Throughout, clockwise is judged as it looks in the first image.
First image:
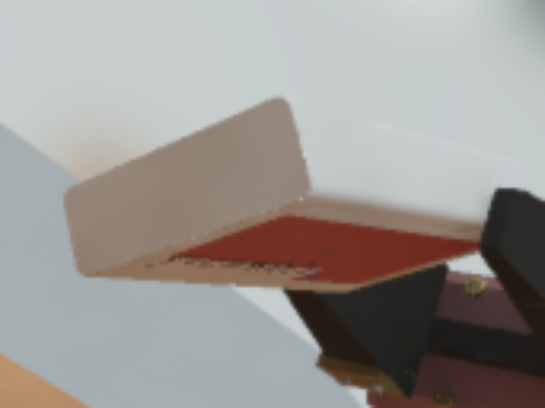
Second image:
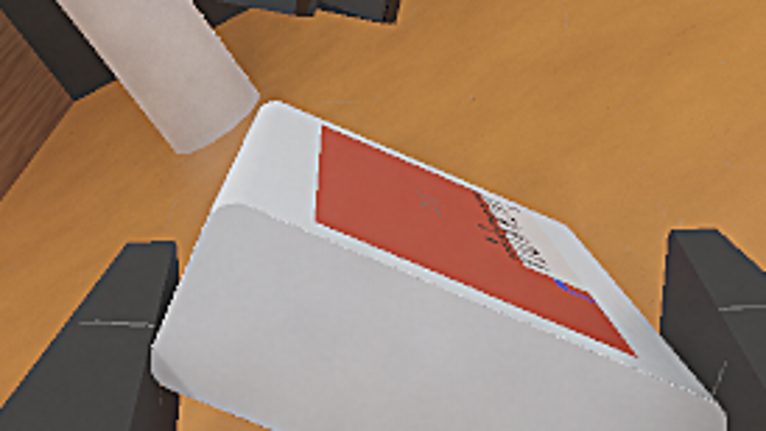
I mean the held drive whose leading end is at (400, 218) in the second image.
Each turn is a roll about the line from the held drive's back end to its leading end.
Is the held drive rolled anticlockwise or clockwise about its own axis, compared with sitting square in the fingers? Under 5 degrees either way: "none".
anticlockwise
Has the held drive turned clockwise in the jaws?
no
